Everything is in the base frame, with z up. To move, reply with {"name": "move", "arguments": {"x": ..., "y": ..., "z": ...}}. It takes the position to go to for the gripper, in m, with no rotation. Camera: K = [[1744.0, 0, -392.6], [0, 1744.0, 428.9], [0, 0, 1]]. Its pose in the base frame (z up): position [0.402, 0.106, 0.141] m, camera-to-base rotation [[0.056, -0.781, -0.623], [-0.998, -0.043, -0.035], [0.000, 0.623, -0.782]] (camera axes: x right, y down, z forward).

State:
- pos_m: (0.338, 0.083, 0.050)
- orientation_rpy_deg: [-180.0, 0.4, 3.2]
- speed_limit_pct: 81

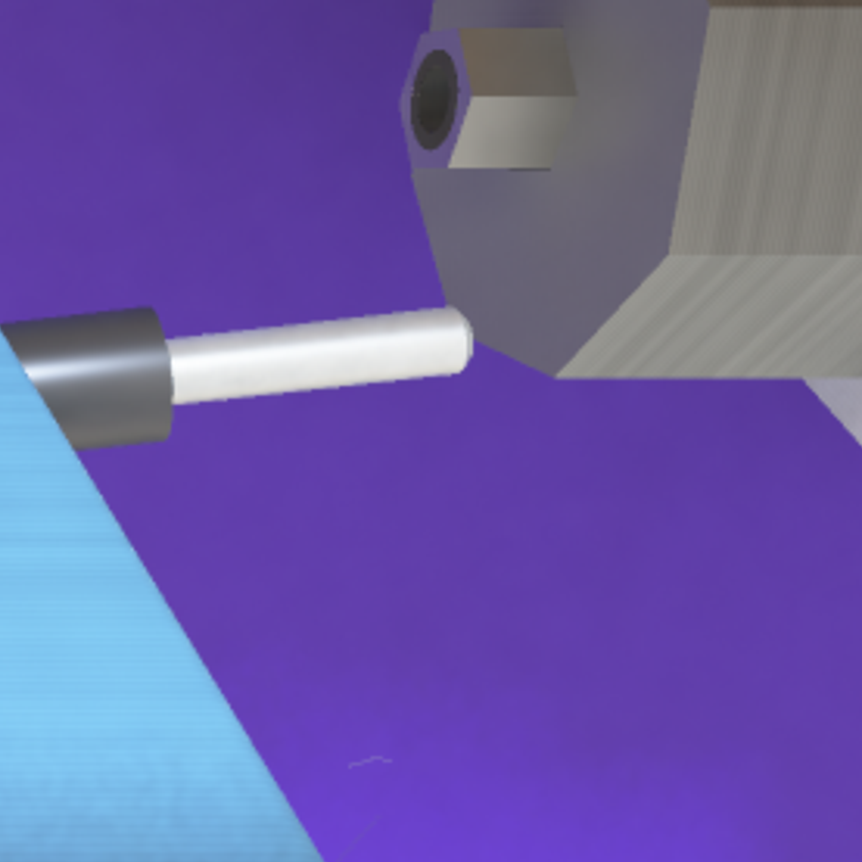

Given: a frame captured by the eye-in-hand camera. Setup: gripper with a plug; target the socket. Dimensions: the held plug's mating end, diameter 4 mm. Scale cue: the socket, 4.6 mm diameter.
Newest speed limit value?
81%
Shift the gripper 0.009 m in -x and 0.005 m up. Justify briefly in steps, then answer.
Now at (0.338, 0.083, 0.050)
Move by (-0.009, 0.000, 0.005)
x: 0.338 - 0.009 = 0.329
y: 0.083 + 0.000 = 0.083
z: 0.050 + 0.005 = 0.055
Final answer: {"name": "move", "arguments": {"x": 0.329, "y": 0.083, "z": 0.055}}
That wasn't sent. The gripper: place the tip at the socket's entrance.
{"name": "move", "arguments": {"x": 0.341, "y": 0.076, "z": 0.025}}
